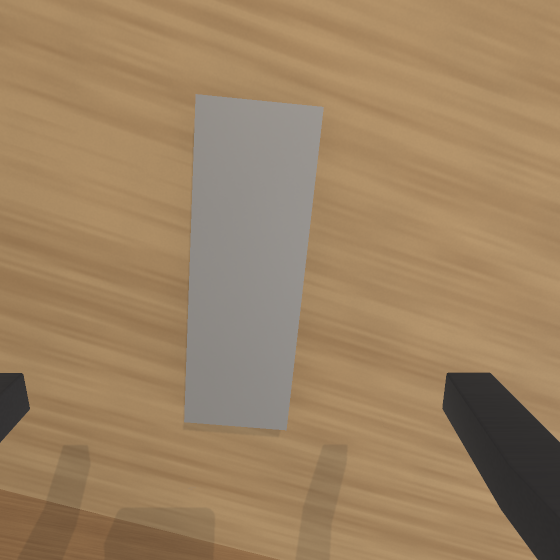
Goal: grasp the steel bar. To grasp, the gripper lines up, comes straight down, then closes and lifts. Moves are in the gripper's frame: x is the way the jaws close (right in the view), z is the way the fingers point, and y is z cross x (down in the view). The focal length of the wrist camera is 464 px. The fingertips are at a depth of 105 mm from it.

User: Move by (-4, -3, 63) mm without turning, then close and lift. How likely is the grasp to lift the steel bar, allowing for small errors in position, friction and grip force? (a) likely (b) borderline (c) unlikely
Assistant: b

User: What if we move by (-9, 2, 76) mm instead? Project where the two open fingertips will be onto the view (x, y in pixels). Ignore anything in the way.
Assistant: (105, 288) and (352, 288)

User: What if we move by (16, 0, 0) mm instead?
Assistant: (97, 391) and (514, 391)

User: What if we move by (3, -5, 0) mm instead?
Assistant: (35, 371) and (457, 371)
